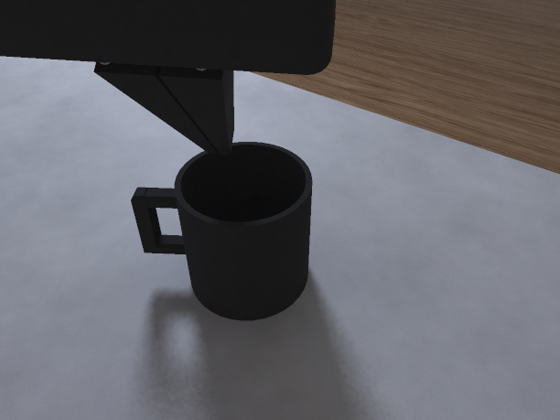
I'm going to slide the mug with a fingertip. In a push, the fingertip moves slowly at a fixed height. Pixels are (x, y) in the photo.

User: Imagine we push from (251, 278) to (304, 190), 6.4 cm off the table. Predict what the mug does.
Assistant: It slides, and turns counterclockwise by about 40° (seen from above).
